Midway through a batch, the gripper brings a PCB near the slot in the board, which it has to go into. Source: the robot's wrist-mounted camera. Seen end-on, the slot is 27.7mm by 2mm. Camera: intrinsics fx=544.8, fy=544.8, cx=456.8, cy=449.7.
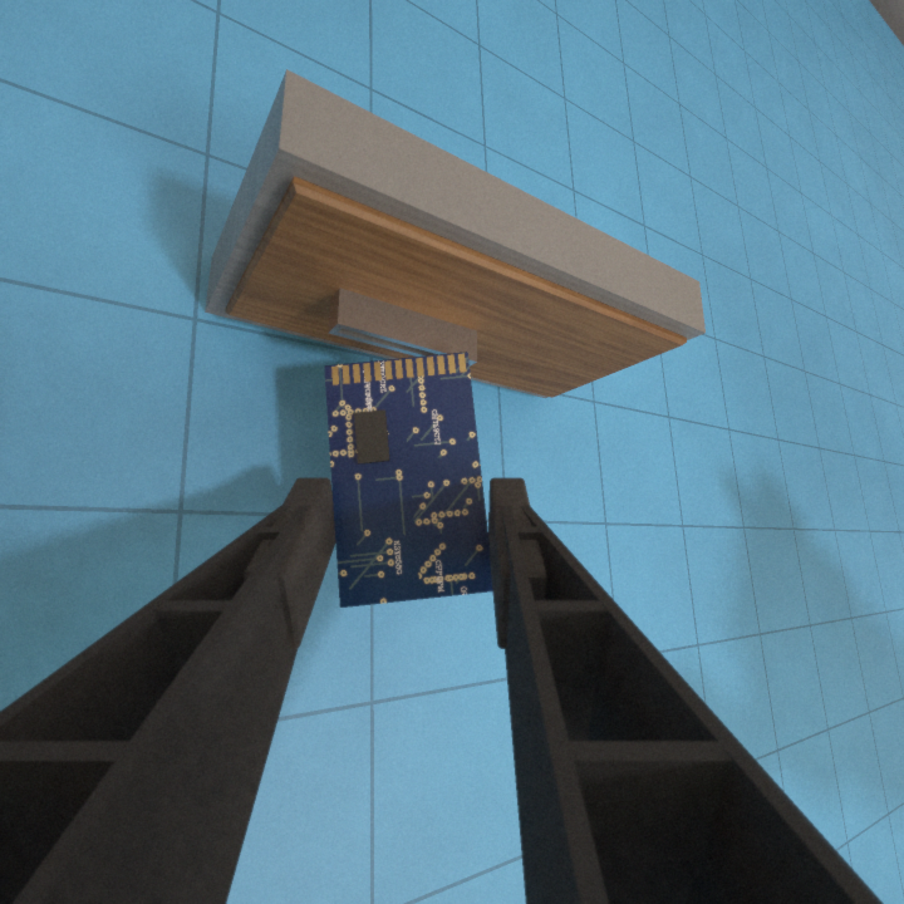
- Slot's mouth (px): [407, 348]
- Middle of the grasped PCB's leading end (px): [396, 359]
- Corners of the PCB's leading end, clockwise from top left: [324, 365], [467, 351], [467, 354], [326, 368]
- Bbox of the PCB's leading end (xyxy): [324, 351, 467, 368]
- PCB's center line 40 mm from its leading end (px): [415, 573]
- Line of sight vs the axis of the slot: 65.3 degrees
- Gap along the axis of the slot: 2.9 mm
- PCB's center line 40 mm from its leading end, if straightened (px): [390, 574]
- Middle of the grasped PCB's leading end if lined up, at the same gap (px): [406, 362]
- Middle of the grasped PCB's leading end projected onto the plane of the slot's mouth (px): [397, 345]
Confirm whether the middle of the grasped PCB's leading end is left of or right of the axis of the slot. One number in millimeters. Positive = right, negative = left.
-2.0
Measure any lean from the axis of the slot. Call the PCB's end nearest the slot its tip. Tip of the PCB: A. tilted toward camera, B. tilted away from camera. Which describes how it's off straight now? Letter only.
A
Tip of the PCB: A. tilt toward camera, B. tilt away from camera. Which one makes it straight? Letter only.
B
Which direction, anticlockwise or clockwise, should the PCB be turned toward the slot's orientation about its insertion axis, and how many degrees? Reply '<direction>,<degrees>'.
clockwise,33.9
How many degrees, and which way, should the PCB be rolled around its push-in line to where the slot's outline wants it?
33.9° clockwise.
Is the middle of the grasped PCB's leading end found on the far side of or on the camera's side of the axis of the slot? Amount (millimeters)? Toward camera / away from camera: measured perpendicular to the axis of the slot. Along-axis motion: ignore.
Camera's side, 0.9 mm
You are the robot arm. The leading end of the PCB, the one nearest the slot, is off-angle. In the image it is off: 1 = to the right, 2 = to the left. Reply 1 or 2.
2
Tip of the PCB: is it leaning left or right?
Left.
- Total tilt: 7.4 degrees
